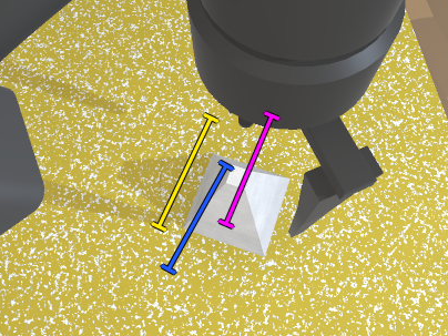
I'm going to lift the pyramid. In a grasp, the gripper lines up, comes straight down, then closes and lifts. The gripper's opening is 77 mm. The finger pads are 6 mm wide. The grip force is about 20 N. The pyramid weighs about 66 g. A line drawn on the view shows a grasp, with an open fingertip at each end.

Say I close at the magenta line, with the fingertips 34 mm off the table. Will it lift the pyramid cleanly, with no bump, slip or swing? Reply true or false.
true
